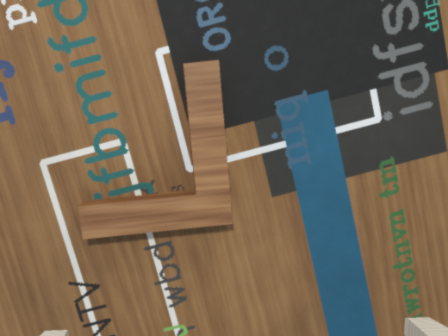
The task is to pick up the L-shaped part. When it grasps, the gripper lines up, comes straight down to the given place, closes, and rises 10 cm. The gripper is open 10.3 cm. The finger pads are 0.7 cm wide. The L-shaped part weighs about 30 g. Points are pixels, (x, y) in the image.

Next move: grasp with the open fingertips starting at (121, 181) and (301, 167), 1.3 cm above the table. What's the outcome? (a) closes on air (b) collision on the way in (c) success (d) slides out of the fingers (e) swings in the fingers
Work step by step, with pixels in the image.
Way in: clear.
The fingers overlap it by 0.4 cm from their tips.
Width at the pads: 1.8 cm
Once gripped, the pads press on it head-on.
Weight: about 30 g
Center of mass: (178, 174), 1.9 cm horizontally from the middle of where it's gripped
The pads can hold that.
Answer: c
